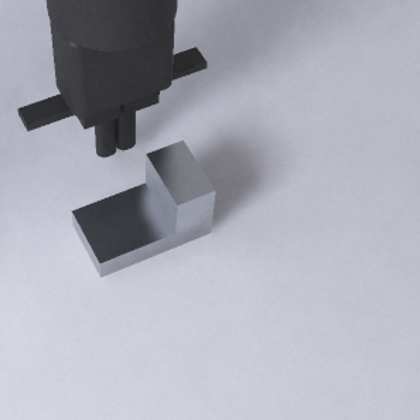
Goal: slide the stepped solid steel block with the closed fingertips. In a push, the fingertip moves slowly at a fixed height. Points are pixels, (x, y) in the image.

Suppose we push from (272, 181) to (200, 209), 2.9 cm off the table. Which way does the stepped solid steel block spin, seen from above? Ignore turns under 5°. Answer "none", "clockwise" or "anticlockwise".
clockwise
